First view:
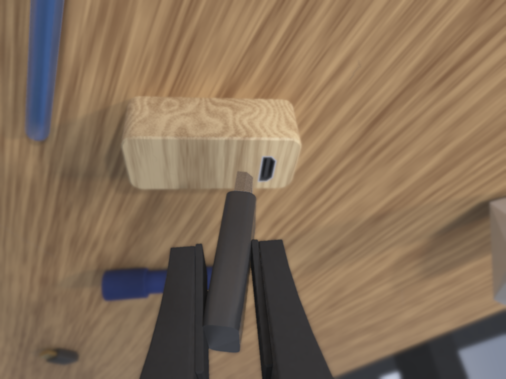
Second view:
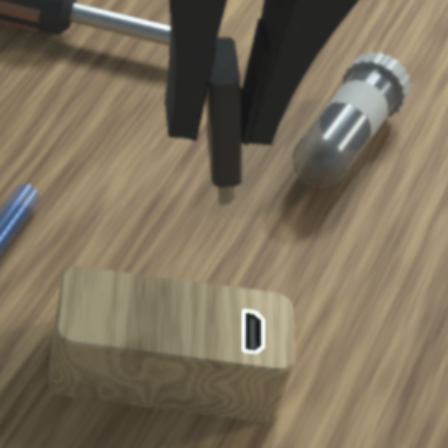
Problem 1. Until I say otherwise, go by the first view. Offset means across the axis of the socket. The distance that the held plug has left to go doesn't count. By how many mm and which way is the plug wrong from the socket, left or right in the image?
8.1 mm left

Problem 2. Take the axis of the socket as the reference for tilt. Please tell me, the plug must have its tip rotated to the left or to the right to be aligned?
To the left.

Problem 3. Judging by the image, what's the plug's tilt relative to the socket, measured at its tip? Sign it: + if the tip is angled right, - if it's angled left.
11°

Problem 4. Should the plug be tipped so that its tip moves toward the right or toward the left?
Its tip should move toward the left.

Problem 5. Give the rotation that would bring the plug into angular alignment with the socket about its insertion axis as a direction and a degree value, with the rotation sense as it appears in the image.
clockwise 5 deg

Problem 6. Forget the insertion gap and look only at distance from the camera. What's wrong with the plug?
Too close to the camera.

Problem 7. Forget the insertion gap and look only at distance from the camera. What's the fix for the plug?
Move it away from the camera.
